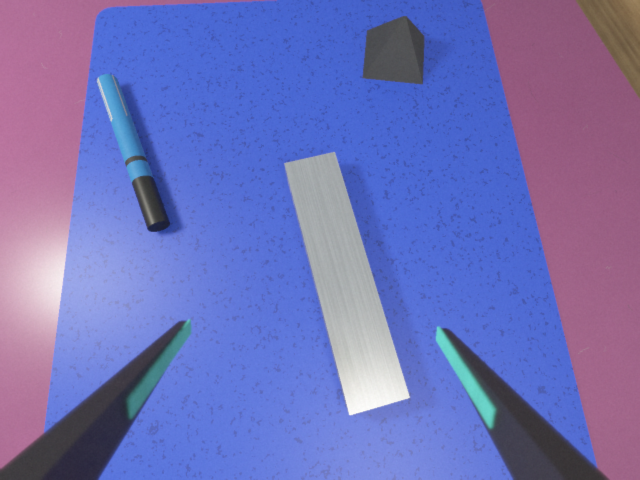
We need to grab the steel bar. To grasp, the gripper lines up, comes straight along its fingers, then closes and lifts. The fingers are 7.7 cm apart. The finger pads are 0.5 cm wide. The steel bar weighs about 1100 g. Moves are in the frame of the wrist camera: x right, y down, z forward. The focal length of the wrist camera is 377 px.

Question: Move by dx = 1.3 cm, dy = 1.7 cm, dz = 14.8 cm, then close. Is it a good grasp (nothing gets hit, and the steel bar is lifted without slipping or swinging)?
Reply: No
